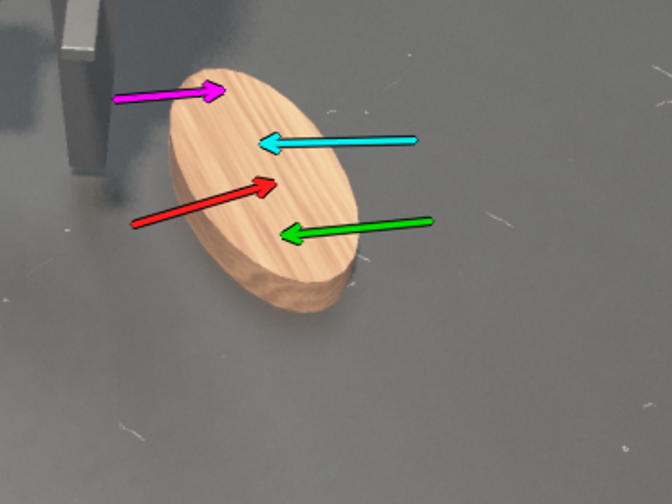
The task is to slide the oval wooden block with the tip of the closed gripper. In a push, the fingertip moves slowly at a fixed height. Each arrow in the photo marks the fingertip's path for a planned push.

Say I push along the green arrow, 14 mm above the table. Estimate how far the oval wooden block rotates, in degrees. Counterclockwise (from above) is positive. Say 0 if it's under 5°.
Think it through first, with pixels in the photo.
The push goes from (430, 221) to (284, 235).
In the photo, it goes mostly left.
The center of mass is at (259, 185). Projected to the push's height, it's at (261, 177).
The push's line passes below the center of mass.
Pushing left, below the center of mass, turns it clockwise.
Answer: -26
